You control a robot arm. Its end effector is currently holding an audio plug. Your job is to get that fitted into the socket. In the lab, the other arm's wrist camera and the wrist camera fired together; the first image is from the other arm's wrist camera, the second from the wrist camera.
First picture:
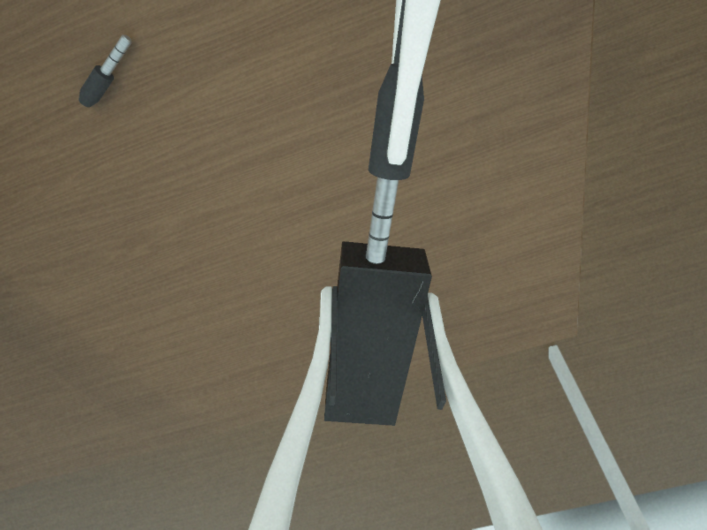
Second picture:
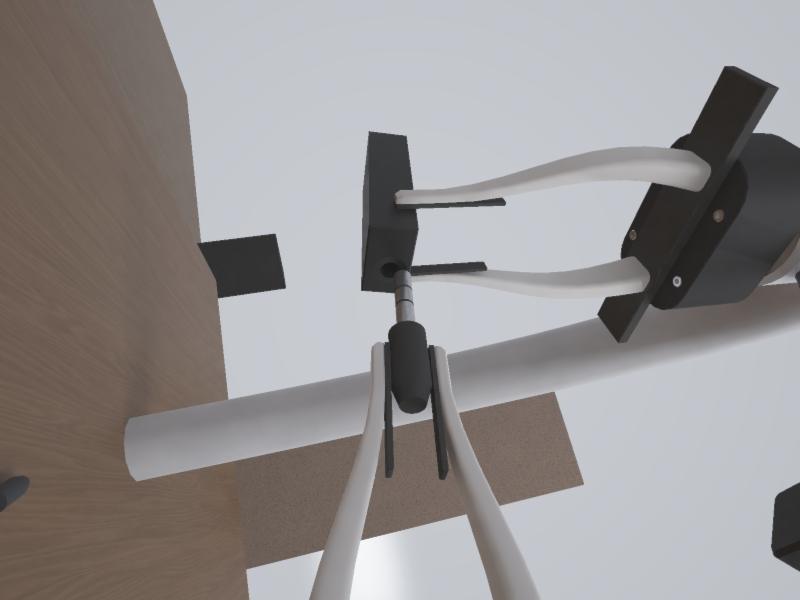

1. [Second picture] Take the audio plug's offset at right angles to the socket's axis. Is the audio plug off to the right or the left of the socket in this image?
The right
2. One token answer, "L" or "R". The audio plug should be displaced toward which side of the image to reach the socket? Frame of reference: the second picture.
L
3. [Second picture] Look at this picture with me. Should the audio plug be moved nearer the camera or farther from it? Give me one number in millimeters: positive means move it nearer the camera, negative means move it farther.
+1 mm
